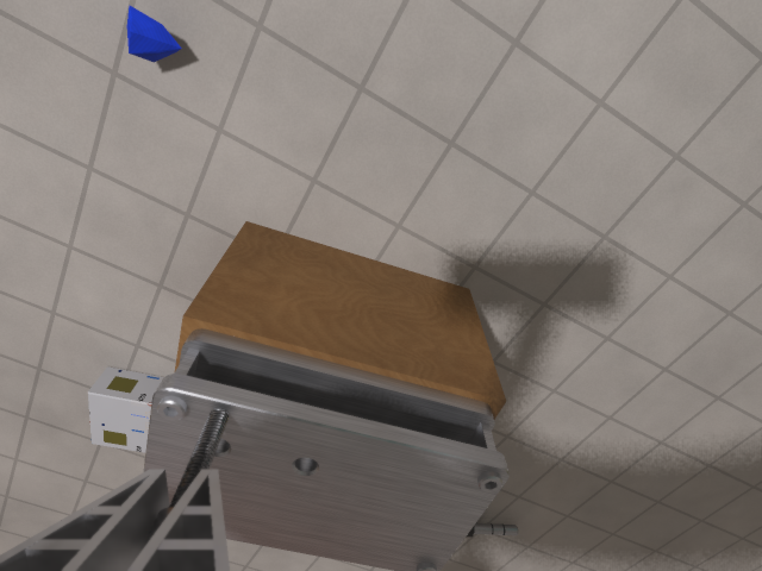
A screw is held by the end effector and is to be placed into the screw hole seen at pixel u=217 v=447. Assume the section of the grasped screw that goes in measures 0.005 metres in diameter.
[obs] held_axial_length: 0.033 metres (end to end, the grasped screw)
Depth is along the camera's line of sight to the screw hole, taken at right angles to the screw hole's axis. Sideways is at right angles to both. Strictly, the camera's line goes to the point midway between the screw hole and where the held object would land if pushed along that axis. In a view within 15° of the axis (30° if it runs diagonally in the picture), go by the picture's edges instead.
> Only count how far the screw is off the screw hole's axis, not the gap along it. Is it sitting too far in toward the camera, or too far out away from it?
Too far in toward the camera
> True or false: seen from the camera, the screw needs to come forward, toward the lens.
False
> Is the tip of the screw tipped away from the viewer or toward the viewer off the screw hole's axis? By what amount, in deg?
0.0°
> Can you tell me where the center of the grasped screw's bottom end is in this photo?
[219, 414]
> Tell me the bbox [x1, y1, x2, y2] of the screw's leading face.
[210, 407, 229, 421]
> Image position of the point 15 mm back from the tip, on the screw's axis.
[199, 463]
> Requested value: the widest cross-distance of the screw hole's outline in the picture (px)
24 px
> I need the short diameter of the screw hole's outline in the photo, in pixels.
15 px
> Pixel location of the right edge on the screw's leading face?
[228, 417]
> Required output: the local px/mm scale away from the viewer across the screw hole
2.5
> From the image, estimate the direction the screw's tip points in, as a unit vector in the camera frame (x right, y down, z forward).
[0.00, -0.50, 0.86]
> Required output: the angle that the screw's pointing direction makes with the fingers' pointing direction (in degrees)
17.0°
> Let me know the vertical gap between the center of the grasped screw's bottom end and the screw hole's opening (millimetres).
0 mm
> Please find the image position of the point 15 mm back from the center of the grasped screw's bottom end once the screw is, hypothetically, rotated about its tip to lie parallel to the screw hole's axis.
[199, 463]
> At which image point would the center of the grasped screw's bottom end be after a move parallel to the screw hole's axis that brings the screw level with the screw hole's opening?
[219, 414]
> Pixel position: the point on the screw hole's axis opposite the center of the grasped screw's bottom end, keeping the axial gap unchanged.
[216, 447]
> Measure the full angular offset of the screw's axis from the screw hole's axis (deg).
0.0°
